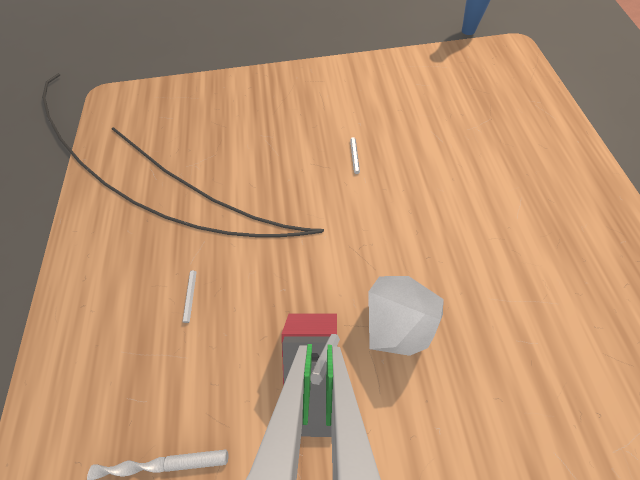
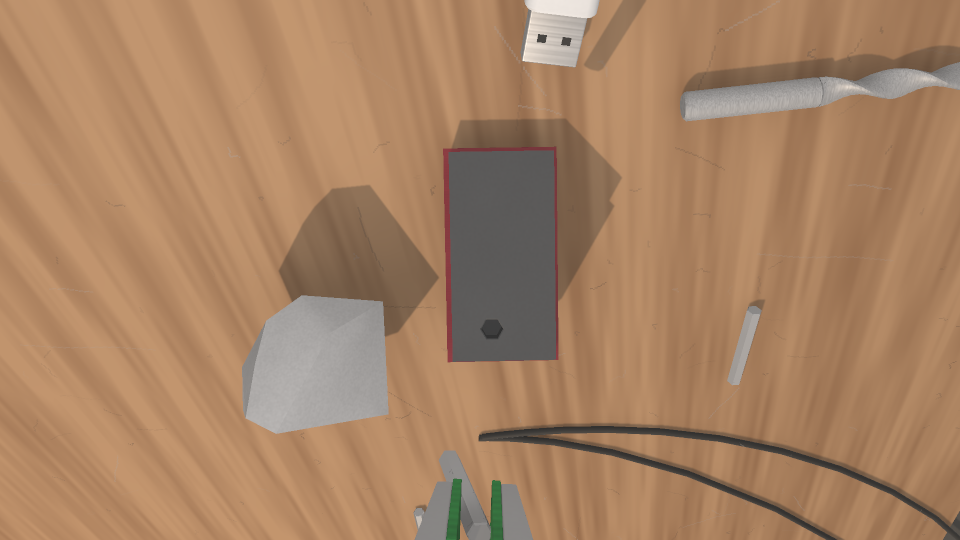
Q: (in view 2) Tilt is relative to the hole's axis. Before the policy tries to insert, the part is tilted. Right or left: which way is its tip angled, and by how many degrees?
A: Left, 10.0 degrees
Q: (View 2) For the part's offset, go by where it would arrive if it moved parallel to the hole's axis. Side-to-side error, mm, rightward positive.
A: -9.8 mm
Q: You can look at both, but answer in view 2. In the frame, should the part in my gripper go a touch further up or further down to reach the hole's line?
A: up
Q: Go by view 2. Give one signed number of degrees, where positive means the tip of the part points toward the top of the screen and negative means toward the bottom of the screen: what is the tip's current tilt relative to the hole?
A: 2.1
